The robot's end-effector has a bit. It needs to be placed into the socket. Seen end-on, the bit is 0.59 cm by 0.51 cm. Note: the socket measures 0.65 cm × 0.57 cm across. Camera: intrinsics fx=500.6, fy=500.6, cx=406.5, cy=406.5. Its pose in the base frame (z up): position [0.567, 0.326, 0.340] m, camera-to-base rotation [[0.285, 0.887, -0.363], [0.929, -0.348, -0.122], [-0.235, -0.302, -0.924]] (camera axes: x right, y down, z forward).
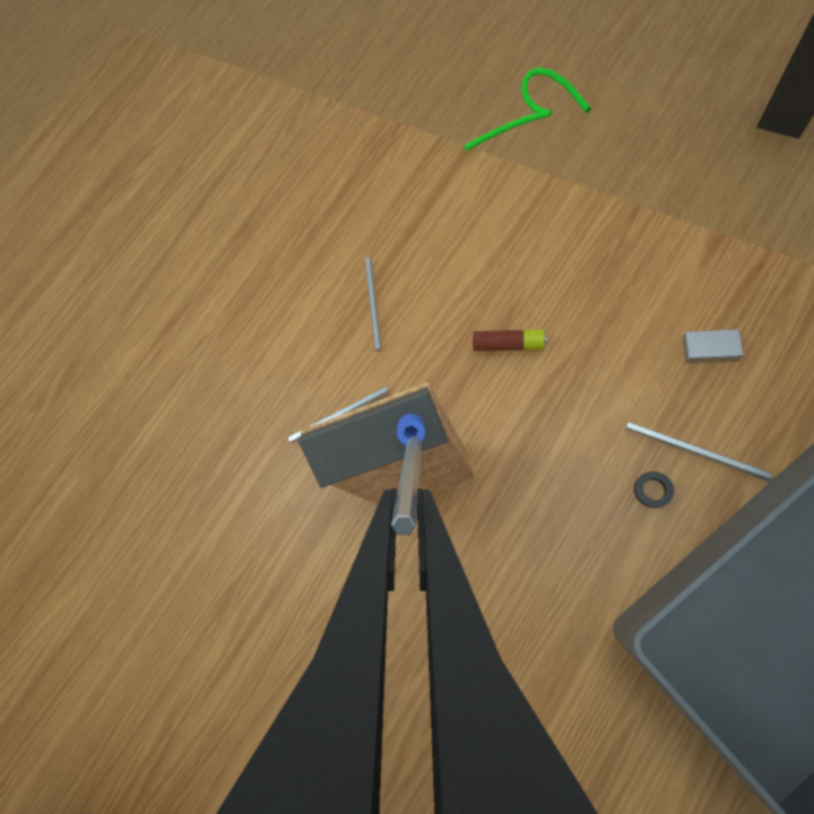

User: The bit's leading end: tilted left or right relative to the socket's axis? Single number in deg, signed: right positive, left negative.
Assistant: 2

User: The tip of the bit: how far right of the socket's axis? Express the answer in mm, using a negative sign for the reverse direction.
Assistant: 1.6

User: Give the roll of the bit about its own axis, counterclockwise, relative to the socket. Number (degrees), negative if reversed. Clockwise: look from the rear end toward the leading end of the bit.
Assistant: -22

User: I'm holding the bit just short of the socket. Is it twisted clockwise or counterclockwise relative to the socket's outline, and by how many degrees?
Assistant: Clockwise, 22 degrees.

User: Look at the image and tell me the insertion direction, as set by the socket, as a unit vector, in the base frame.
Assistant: [-0.59, 0.00, -0.81]

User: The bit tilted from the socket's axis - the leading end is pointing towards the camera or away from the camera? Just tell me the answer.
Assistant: Away

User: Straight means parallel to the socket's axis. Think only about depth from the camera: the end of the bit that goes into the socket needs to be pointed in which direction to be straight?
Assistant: Toward the camera

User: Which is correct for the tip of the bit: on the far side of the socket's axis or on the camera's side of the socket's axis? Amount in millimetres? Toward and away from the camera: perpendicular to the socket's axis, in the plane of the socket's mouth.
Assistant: Camera's side, 0.4 mm

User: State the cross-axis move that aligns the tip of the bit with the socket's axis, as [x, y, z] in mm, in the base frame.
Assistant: [-0.2, -1.6, 0.1]

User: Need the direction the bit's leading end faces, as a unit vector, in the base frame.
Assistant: [-0.49, -0.02, -0.87]

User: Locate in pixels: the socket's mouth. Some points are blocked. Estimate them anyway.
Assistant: [410, 432]

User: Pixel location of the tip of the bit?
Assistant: [414, 442]

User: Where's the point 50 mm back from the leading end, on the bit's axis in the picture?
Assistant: [409, 481]

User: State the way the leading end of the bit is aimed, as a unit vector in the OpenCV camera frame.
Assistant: [0.05, -0.17, 0.98]

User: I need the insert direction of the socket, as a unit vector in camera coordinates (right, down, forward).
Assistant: [0.02, -0.28, 0.96]

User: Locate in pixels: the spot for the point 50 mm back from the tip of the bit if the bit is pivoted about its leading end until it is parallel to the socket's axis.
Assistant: [413, 499]

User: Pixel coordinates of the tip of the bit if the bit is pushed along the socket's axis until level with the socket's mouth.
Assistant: [414, 431]
